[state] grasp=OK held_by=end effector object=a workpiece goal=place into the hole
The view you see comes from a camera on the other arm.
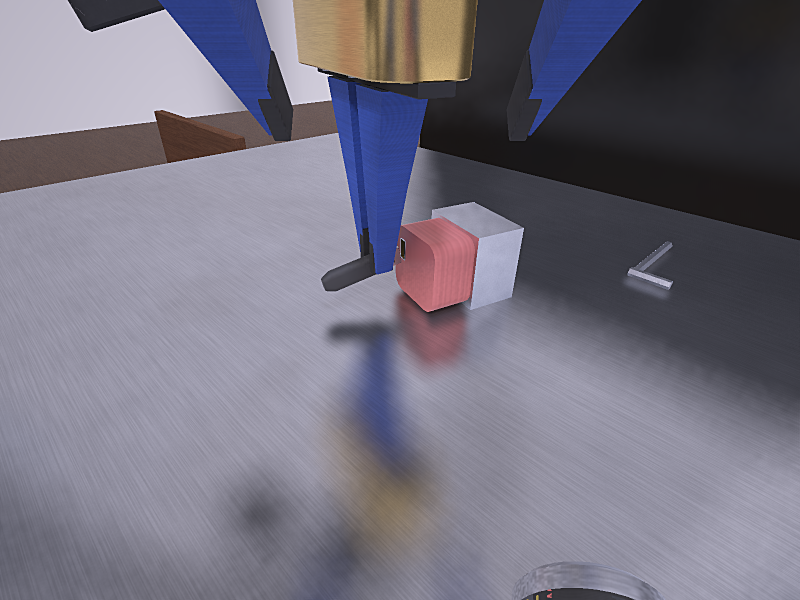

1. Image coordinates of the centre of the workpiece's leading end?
(398, 253)

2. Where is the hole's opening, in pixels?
(402, 249)

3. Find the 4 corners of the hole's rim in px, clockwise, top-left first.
(401, 238), (405, 241), (404, 259), (400, 256)

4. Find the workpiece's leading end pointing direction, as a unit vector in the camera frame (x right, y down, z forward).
[0.88, -0.40, 0.25]

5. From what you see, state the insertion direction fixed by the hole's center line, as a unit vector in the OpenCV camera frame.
[0.88, -0.25, 0.41]

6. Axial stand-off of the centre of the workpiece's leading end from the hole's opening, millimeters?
3.1 mm

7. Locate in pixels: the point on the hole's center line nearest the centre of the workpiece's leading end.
(398, 250)

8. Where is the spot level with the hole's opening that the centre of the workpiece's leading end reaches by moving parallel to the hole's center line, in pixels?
(403, 252)

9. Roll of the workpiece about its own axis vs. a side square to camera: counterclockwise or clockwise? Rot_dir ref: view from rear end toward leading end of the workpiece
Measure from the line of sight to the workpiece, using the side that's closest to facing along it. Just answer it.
Clockwise

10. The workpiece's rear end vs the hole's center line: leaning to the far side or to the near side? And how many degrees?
Far side, 9°

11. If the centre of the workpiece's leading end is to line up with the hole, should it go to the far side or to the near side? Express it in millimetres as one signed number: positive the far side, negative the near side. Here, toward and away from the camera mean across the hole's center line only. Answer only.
-1.0
